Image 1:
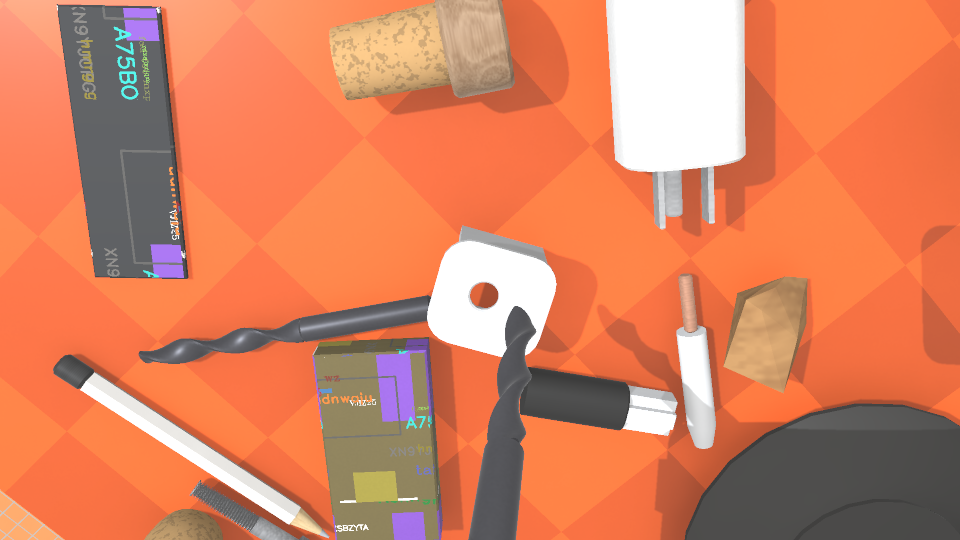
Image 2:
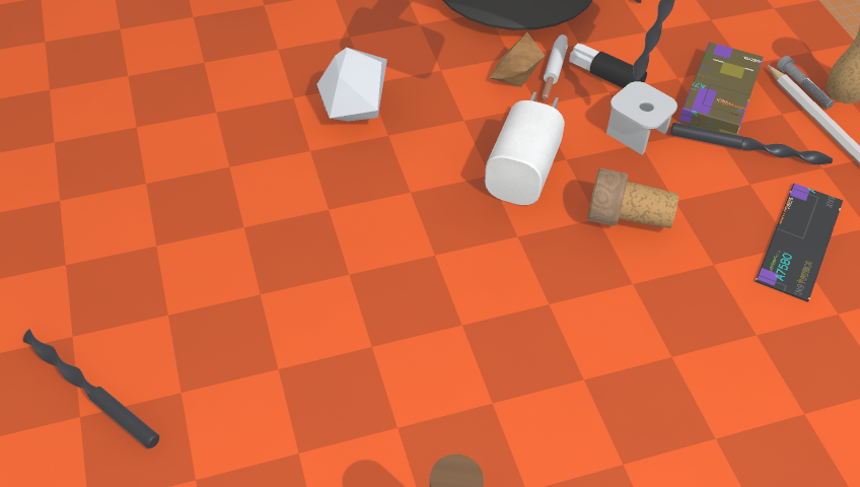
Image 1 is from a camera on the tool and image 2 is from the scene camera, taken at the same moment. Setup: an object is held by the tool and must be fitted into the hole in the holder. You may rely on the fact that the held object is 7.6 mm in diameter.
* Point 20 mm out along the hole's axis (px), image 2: (653, 78)
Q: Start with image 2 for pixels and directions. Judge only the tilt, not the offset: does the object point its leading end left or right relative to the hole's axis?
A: Left
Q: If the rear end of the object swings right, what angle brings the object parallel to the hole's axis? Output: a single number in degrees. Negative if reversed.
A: -8
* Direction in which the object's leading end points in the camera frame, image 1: [0.12, -0.45, 0.89]
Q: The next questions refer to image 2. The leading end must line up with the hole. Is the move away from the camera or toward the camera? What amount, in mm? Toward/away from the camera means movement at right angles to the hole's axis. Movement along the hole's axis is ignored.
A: Toward, 1 mm
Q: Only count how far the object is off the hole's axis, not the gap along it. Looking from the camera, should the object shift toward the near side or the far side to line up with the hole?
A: Near side
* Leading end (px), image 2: (636, 76)
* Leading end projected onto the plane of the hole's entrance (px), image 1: (518, 293)
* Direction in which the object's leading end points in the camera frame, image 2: [-0.20, 0.69, 0.70]
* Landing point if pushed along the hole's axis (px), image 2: (630, 101)
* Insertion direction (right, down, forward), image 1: [0.00, -0.29, 0.96]
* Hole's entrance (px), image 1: (484, 296)
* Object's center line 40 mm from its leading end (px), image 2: (662, 13)
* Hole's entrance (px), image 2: (646, 106)
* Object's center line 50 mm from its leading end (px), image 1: (504, 452)
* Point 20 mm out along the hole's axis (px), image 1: (484, 322)
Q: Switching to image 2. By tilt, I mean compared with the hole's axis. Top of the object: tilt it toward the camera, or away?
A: Toward
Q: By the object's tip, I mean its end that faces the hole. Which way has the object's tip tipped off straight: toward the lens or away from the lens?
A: Toward the lens, by 9°.
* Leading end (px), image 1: (522, 317)
